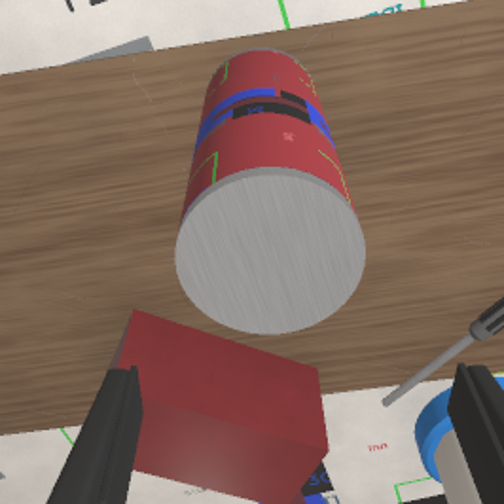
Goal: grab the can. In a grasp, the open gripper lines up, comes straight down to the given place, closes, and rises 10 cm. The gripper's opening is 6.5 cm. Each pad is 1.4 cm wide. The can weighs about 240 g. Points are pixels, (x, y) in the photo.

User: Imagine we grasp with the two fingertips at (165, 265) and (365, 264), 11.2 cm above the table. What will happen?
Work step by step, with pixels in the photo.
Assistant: Way in: clear.
The fingers overlap it by 2.2 cm from their tips.
Width at the pads: 4.8 cm
Once gripped, the pads press on it about 20° from head-on.
Weight: about 240 g
Center of mass: (264, 162), 1.6 cm horizontally from the middle of where it's gripped
The pads can hold that.
Answer: It's held firmly, and lifts cleanly.
